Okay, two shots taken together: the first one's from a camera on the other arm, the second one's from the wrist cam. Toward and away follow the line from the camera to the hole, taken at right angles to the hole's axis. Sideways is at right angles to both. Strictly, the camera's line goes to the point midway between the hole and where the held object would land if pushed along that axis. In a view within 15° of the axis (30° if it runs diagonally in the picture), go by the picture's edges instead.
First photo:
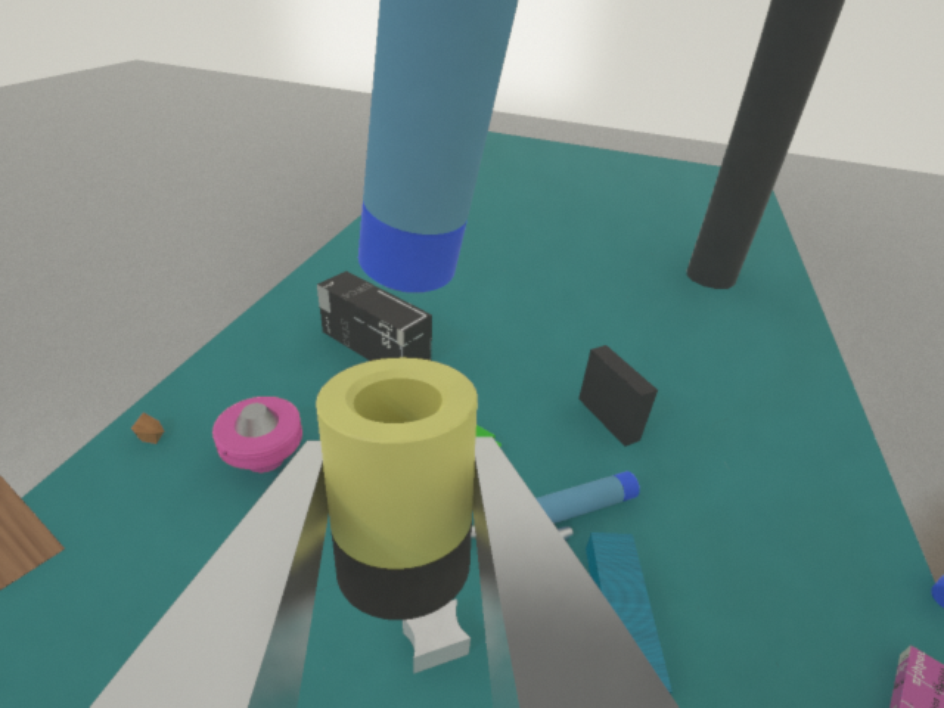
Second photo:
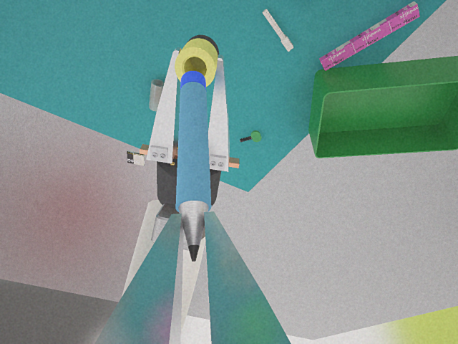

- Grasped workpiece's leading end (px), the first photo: (406, 265)
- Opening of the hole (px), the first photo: (398, 394)
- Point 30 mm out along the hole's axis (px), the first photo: (393, 253)
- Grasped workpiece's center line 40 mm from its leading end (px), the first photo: (444, 27)
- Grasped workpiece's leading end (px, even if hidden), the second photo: (193, 80)
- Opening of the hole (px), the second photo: (195, 69)
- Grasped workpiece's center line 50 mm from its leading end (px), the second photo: (193, 132)
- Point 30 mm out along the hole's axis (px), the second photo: (189, 81)
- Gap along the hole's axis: 27.6 mm
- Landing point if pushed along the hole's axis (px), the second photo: (198, 69)
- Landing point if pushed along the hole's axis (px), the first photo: (409, 393)

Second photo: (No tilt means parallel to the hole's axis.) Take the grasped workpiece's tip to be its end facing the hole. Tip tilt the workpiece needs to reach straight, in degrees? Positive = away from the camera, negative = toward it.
+14.0°

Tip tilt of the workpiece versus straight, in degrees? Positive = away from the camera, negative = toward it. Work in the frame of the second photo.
-14.0°

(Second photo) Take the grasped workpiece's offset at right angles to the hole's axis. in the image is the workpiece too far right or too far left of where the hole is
too far right

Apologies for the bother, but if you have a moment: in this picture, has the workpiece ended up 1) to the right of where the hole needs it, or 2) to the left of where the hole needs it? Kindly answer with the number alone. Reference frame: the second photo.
1

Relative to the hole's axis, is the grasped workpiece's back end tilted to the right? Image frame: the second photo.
Yes

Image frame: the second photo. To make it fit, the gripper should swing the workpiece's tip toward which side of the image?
Right

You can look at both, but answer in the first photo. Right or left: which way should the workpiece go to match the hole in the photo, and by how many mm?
Left, 2.4 mm

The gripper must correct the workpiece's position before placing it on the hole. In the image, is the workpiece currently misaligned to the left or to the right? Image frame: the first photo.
To the right

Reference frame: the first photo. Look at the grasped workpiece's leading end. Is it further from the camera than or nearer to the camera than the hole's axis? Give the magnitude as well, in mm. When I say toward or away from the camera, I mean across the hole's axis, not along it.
Further, 0.2 mm
